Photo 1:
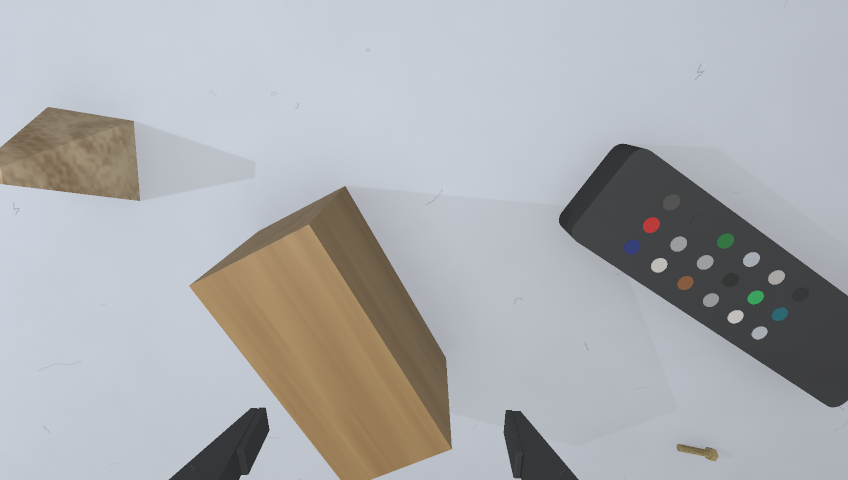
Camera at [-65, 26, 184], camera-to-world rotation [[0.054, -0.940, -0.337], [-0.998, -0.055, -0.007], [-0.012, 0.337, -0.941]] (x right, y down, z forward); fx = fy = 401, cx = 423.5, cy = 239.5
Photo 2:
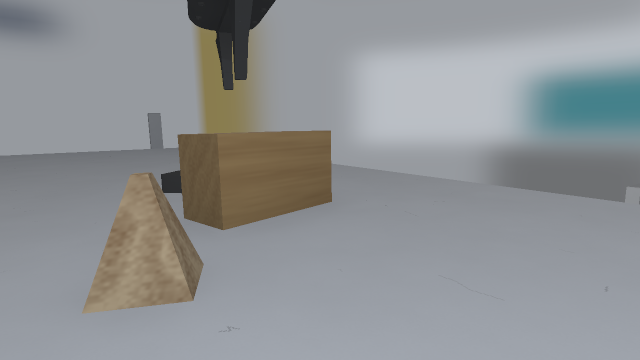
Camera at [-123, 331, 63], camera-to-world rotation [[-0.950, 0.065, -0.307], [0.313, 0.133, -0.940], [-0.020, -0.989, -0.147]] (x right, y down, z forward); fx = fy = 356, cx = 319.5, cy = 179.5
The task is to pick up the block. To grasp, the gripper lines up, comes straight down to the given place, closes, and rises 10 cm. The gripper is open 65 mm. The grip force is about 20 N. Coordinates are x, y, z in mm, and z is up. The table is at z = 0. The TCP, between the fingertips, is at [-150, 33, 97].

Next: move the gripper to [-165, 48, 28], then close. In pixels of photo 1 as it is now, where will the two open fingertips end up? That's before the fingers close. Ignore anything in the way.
[296, 327] and [440, 328]

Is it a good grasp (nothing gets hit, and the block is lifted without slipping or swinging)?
No

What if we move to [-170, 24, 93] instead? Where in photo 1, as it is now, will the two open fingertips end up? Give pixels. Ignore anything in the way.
[306, 463] and [522, 466]

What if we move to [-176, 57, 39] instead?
[267, 362] and [417, 363]

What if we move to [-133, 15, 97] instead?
[332, 370] and [581, 373]
